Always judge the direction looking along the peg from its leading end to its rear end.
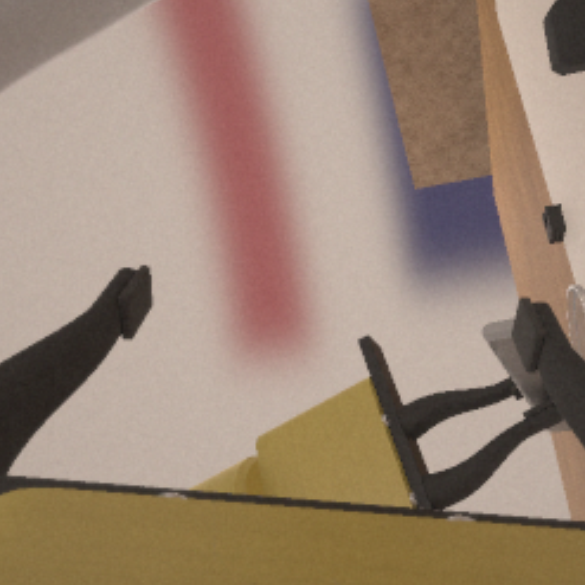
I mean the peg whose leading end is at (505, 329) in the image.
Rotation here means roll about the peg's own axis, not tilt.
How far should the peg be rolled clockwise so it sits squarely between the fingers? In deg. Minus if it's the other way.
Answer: -18

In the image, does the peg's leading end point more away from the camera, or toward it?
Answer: Toward
